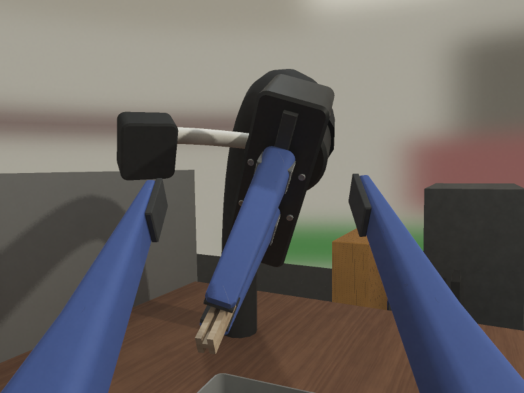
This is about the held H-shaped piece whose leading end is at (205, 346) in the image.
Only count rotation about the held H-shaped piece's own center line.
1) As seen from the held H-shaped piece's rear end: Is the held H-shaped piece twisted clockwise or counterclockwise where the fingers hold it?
clockwise
